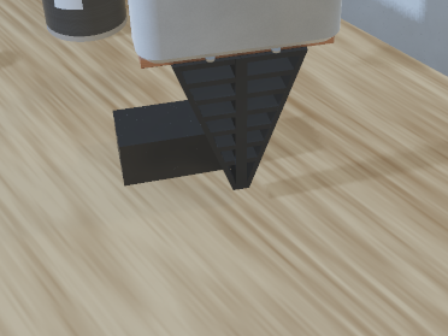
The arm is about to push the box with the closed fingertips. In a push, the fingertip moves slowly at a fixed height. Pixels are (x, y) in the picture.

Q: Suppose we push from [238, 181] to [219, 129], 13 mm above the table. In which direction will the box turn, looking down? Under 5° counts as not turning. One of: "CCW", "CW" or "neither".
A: CCW
